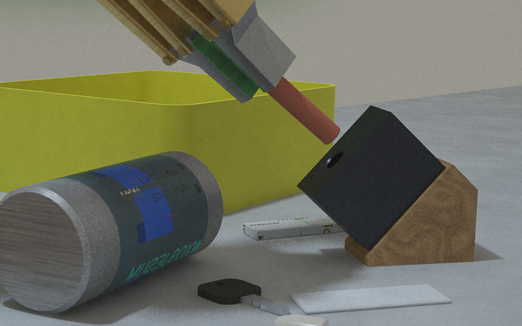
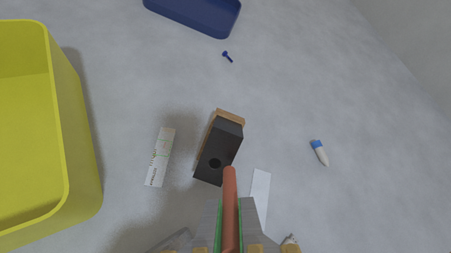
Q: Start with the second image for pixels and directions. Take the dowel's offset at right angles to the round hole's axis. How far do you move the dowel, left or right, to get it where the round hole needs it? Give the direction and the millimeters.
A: 13.1 mm left
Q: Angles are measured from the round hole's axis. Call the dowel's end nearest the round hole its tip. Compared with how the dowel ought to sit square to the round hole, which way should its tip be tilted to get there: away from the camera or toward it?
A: Away from the camera
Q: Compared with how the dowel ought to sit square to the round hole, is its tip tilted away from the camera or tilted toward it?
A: Toward it
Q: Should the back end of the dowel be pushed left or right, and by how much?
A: Left, 3°
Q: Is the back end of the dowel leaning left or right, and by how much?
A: Right, 3°
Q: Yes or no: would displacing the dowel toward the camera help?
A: No
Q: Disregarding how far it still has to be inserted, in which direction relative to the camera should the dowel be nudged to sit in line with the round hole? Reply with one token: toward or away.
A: away
